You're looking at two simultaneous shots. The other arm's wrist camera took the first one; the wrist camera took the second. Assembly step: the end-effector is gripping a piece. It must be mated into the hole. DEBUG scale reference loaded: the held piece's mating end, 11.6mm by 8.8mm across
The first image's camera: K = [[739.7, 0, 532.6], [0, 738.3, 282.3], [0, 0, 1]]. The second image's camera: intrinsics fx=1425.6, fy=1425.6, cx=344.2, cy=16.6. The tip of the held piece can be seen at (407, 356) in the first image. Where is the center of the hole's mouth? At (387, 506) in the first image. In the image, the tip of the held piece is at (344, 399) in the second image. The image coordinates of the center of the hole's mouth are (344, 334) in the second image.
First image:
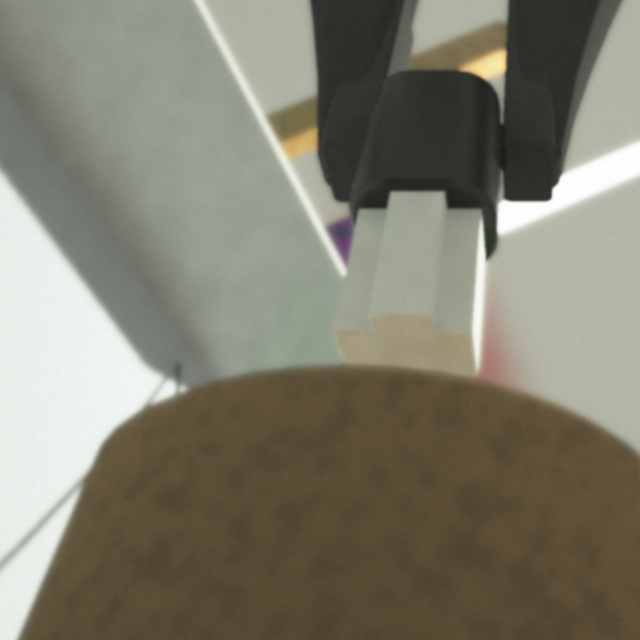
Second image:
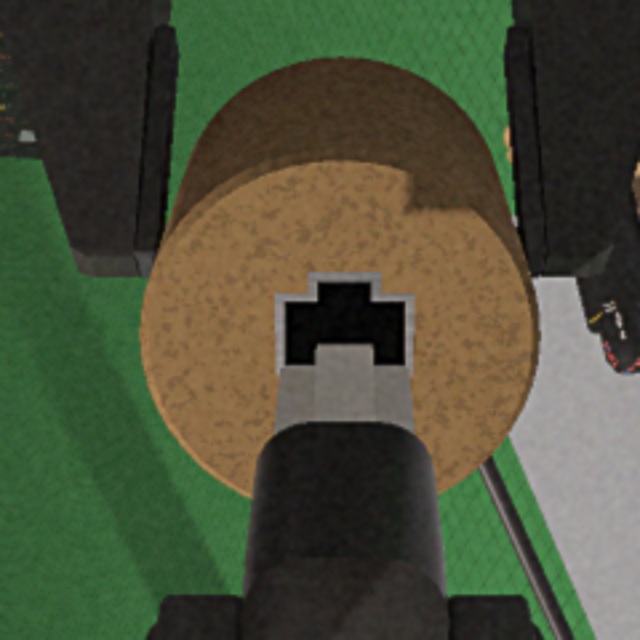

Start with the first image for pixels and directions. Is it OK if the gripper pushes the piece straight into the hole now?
Yes. It's lined up and straight, so slide it straight in.
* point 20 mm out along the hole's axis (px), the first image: (415, 297)
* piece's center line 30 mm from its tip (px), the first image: (437, 136)
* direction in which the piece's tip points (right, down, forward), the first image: [0.00, 0.76, -0.65]
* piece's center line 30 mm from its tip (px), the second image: (344, 606)
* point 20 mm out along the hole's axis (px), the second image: (344, 436)
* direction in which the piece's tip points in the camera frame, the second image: [0.00, -0.23, 0.97]
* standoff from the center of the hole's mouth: 13.4 mm
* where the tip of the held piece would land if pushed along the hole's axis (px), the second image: (344, 334)
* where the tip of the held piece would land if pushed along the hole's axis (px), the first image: (387, 506)
